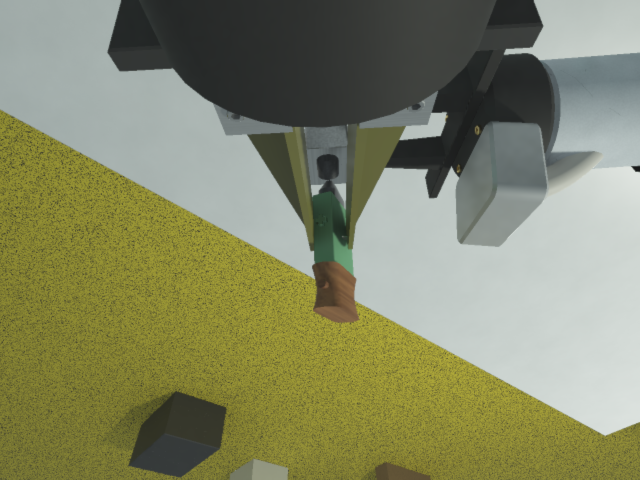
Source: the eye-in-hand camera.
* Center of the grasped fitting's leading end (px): x=331, y=184
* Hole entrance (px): x=327, y=167
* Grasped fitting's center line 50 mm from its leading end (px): x=335, y=276
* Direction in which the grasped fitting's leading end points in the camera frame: [-0.03, -0.92, 0.40]
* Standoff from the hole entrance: 11.5 mm
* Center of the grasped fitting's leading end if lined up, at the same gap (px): x=328, y=186
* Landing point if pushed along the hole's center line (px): x=330, y=165
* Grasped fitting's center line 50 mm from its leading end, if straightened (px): x=335, y=276

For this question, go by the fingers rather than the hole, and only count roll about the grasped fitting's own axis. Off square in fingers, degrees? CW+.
-20°

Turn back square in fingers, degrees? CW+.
+20°

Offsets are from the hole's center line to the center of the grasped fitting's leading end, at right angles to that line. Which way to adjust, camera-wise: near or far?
Far.

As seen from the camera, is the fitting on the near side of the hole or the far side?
near

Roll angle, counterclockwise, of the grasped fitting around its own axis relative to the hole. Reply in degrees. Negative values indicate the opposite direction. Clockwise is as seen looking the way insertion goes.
20
